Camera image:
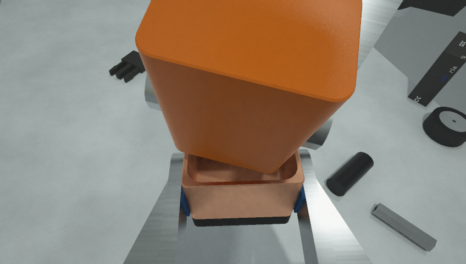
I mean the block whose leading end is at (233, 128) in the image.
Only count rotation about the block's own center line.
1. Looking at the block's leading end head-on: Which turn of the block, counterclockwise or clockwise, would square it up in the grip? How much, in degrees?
0°
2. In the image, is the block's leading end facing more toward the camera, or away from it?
Away
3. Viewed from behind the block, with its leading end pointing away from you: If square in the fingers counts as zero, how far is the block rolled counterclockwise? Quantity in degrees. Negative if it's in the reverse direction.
0
